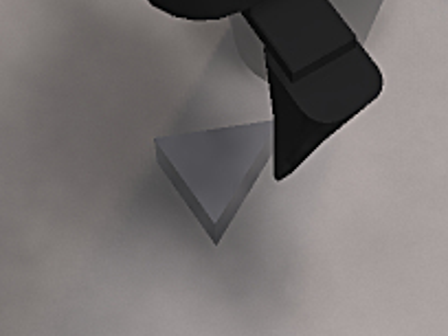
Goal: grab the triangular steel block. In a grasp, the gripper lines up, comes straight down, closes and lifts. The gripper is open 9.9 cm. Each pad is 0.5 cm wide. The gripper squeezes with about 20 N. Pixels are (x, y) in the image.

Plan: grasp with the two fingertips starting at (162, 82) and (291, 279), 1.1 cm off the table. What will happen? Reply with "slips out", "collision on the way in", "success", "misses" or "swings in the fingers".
success
